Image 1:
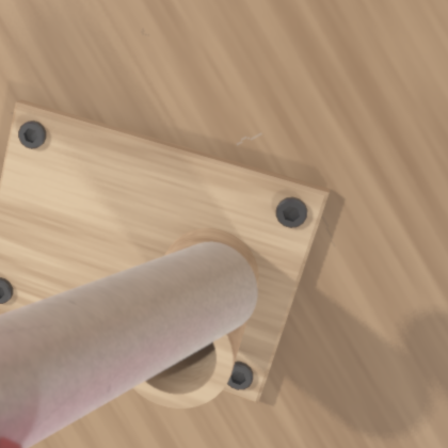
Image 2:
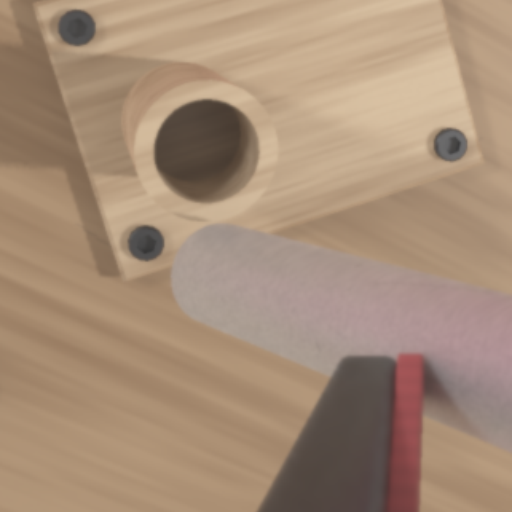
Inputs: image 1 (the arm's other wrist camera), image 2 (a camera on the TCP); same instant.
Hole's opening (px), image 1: (172,353)
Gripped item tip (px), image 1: (214,286)
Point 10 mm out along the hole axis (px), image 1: (159,381)
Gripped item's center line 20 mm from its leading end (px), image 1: (147,317)
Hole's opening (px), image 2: (207,151)
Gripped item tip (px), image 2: (219,273)
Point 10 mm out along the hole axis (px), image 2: (215,161)
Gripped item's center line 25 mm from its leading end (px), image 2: (308,303)
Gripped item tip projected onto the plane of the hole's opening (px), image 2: (214,265)
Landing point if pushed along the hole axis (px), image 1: (219,275)
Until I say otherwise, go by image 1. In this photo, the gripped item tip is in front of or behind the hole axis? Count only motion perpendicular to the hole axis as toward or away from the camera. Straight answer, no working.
In front
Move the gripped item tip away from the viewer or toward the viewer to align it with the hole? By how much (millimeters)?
Away, 16.0 mm
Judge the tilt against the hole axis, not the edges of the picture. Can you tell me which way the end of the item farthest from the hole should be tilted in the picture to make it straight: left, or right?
Right
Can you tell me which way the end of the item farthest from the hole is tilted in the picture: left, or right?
Left
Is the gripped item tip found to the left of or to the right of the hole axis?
Right
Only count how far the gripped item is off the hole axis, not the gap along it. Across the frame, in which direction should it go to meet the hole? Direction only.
left
